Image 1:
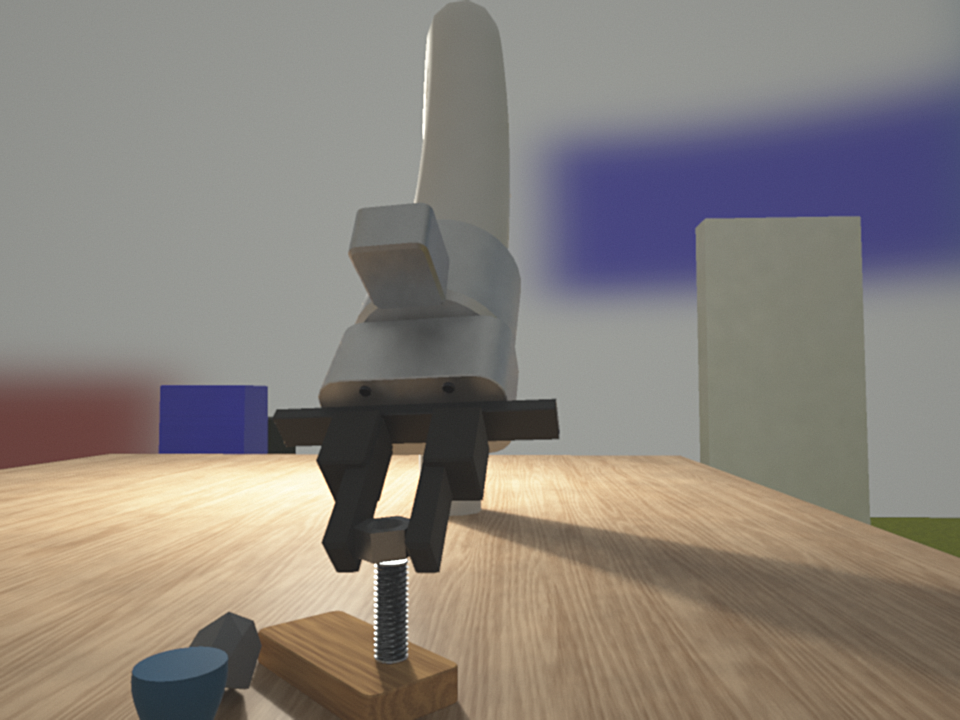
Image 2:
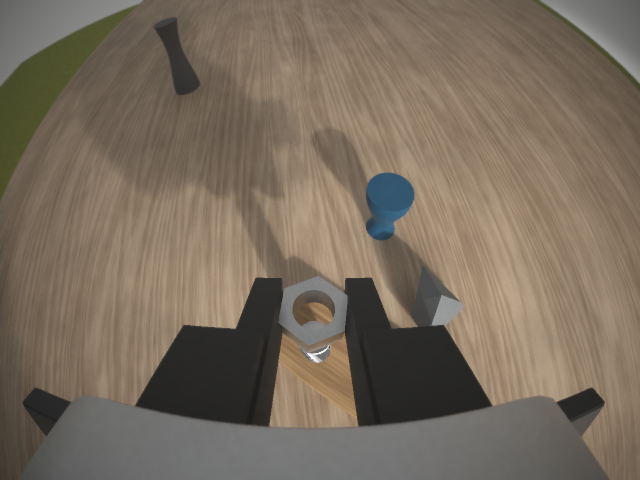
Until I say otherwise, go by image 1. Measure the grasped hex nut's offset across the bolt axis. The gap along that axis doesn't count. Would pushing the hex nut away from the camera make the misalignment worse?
No
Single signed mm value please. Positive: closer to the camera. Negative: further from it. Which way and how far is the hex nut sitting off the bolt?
5
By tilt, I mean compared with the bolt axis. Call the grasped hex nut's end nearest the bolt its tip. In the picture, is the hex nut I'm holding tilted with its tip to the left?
No
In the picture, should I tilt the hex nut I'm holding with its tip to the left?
Yes
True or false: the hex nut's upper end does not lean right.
true
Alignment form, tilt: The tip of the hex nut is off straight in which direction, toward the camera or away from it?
The tip is off straight by 5° away from the camera.
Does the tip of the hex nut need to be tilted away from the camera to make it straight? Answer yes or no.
no
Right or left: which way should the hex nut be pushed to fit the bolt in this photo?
It should be pushed to the right.
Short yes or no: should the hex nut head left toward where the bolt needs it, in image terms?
No
